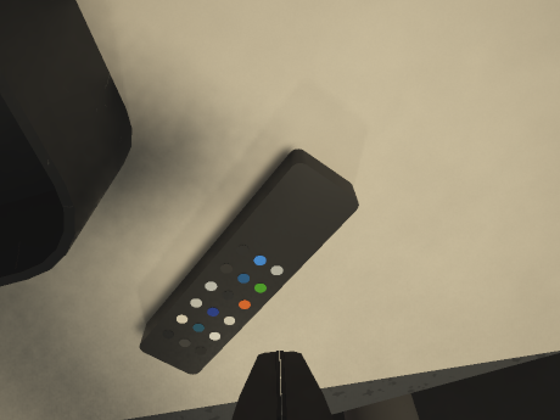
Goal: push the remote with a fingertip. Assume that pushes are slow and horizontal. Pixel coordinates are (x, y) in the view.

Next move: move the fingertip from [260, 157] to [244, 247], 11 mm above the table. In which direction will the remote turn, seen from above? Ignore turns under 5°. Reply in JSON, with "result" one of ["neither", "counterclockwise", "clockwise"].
{"result": "clockwise"}
